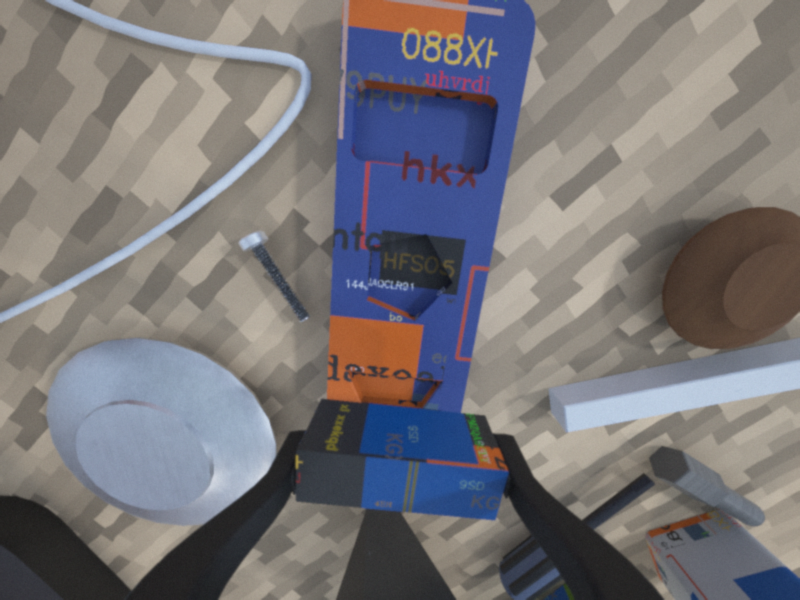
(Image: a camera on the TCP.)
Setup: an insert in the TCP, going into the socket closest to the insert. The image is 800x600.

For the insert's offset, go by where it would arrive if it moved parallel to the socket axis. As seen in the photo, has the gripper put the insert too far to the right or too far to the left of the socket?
It has put it too far to the right.
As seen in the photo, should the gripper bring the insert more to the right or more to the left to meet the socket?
It should bring it more to the left.
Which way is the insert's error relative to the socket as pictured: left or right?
Right
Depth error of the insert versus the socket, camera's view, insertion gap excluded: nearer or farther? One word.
nearer
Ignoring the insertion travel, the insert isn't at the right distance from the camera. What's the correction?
Move it farther from the camera.
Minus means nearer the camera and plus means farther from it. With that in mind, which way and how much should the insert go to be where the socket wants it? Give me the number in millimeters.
+4.9 mm
